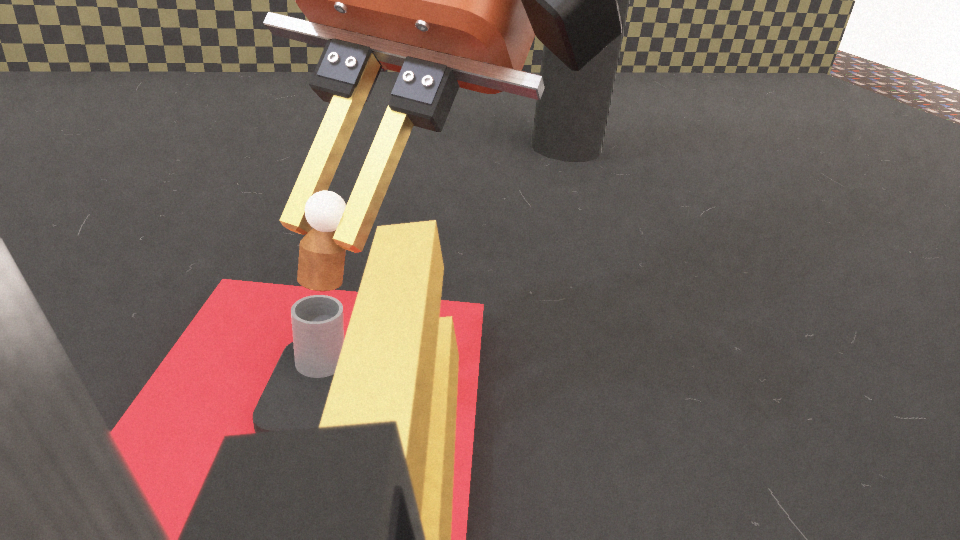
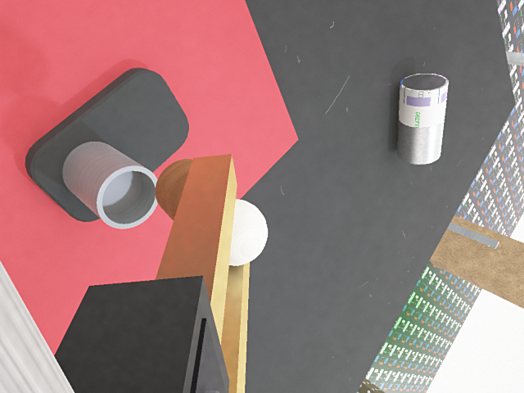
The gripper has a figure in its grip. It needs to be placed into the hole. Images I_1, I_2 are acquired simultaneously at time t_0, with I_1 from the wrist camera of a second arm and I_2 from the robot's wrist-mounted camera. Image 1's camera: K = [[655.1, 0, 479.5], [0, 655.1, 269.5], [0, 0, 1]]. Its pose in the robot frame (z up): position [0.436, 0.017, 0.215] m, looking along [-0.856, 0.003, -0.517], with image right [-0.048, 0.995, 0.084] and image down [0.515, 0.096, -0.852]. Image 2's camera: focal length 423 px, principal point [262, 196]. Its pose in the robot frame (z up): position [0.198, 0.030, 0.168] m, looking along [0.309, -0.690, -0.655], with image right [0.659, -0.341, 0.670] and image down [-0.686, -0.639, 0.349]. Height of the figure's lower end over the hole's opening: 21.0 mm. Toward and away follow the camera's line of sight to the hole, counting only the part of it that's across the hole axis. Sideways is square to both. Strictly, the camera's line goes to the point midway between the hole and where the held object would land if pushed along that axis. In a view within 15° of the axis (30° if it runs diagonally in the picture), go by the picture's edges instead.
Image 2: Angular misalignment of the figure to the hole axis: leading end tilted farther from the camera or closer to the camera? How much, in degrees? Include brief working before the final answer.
Leading end at [183, 186]
30 mm back along its center line: [235, 233]
If it were straight, that would be at [252, 228]
The difference has a component of 9.7 px closer to the camera
At about 2.76 px/mm, that's 9.7 / 2.76 = 3.5 mm
Its rear end leans asin(3.5 / 30) = 7° that way, so its leading end points farther from the camera
Answer: farther, 7 deg
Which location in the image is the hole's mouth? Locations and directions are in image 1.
[317, 308]
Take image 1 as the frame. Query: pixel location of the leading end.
[319, 281]
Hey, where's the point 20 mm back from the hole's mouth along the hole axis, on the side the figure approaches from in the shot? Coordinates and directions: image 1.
[314, 268]
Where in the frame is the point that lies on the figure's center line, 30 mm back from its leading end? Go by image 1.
[326, 209]
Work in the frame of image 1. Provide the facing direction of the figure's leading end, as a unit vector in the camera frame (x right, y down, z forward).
[-0.18, 0.90, 0.40]
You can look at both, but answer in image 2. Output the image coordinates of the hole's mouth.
[130, 197]
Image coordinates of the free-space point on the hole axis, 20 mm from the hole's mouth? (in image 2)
[162, 222]
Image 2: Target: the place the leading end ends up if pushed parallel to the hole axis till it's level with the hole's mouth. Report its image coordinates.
[147, 164]
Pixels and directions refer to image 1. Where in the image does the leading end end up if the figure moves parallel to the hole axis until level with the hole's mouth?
[322, 325]
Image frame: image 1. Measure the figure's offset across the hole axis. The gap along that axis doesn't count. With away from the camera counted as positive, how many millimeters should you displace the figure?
11.8 mm
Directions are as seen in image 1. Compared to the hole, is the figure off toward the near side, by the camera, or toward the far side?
Toward the near side, 11.8 mm.
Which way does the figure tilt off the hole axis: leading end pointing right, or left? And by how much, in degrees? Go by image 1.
left, 7 deg
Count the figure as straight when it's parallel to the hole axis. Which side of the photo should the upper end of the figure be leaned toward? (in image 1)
The left.
